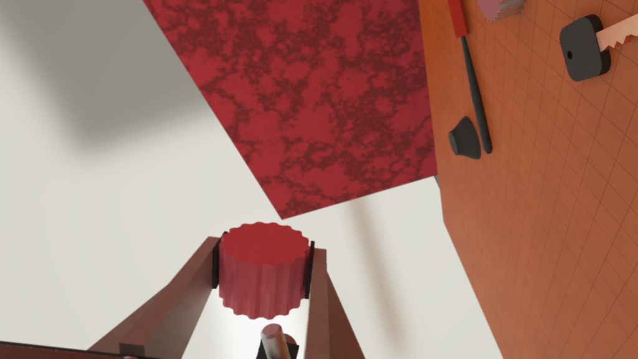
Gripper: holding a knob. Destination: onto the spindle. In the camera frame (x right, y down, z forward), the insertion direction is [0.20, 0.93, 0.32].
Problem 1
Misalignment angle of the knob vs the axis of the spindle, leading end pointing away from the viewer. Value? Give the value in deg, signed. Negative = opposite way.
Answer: +6
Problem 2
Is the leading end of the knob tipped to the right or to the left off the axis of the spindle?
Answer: Left
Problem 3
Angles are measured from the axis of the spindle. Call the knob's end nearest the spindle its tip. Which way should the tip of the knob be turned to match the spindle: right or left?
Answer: Right
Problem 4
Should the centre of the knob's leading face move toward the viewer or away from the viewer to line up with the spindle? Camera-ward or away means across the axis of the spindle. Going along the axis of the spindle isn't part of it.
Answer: Toward
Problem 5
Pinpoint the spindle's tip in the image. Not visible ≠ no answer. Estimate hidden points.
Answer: (270, 329)
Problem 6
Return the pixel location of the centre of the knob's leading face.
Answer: (262, 291)
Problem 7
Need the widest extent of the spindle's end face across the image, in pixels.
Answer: 18 px
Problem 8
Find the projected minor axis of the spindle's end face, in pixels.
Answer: 11 px
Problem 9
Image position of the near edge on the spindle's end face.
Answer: (272, 334)
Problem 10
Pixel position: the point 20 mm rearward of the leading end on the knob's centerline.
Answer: (265, 241)
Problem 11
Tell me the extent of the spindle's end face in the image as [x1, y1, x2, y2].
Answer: [262, 323, 278, 335]
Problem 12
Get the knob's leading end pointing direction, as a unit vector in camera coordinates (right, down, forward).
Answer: [-0.10, 0.94, 0.33]
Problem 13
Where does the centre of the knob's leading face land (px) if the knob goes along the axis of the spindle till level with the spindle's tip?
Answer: (271, 323)
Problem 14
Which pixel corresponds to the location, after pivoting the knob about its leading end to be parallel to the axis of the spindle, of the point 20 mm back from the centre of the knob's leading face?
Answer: (248, 242)
